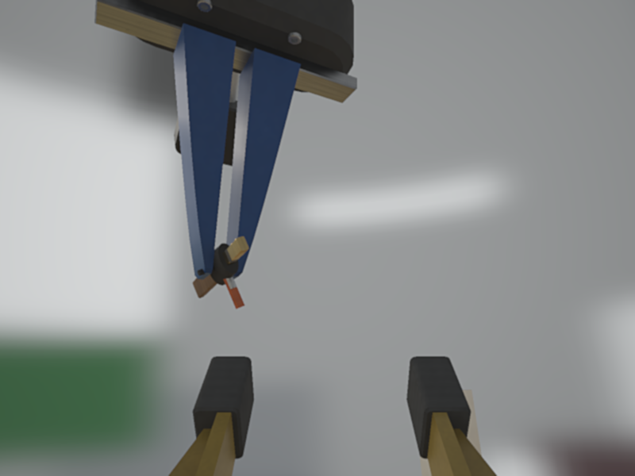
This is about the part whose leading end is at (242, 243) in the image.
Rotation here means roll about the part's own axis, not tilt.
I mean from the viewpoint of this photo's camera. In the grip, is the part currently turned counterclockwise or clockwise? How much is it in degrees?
26.8° counterclockwise
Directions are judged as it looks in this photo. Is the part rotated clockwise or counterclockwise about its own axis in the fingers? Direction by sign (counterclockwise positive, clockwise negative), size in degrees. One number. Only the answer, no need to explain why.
26.8
